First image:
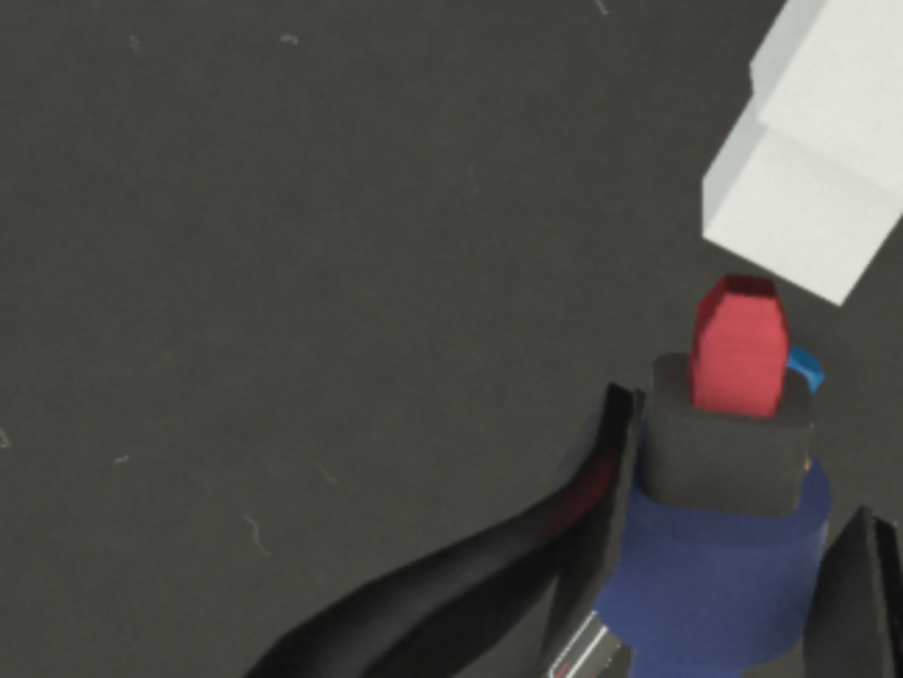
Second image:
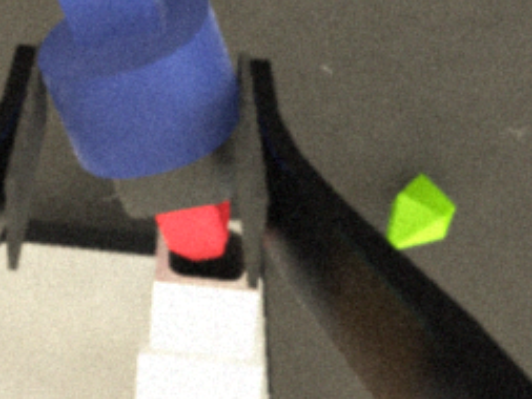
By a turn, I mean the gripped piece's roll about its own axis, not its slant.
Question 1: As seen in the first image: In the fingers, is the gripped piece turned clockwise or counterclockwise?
Counterclockwise
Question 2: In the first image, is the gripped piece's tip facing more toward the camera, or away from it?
Toward
